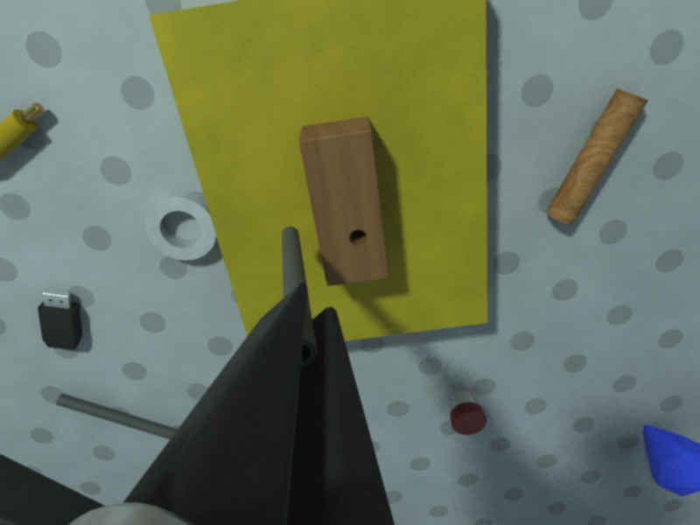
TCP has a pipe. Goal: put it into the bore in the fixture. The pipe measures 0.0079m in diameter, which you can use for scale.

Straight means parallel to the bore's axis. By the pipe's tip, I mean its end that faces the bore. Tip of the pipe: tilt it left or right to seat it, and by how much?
Right by 6°
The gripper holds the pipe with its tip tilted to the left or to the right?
The tip is tilted to the left.
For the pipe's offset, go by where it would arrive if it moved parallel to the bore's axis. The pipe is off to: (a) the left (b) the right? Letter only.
a
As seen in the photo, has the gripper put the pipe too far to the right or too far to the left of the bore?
It has put it too far to the left.
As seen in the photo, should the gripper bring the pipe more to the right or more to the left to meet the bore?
It should bring it more to the right.
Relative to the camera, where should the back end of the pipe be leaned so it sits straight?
Away from the camera
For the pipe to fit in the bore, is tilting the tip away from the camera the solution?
No
